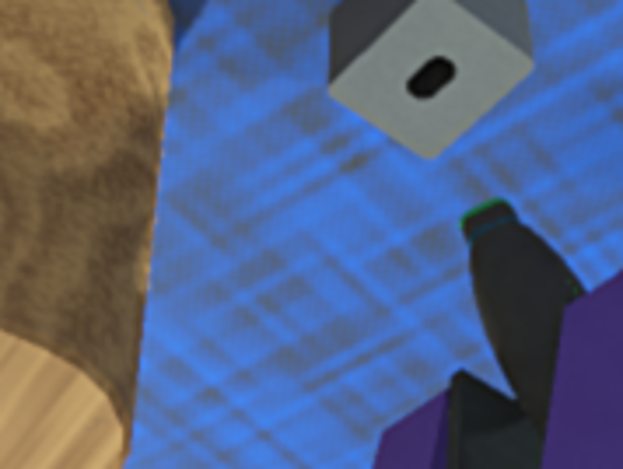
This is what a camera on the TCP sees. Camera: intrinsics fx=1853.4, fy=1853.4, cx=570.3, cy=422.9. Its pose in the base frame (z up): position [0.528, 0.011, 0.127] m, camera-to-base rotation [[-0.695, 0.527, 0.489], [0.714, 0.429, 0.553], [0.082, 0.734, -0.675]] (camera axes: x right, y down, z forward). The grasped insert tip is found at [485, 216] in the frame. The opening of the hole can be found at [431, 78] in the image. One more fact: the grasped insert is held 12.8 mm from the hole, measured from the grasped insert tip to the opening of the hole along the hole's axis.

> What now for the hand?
Swing the grasped insert's tail end 12 degrees to the left and 12 degrees further from the camera, pivoting on its tip. Turn it 28 degrees anticlockwise, as seen from its tail end. Move the grasped insert 3.4 mm to the left and 3.3 mm nearer to the camera. Then guide it straight in.

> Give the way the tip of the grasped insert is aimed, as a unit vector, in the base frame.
[0.29, 0.00, -0.96]

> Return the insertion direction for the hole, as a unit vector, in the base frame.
[0.00, 0.00, -1.00]
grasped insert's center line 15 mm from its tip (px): [539, 319]
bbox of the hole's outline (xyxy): [405, 56, 456, 99]
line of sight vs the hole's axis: 37 degrees
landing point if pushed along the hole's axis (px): [477, 110]
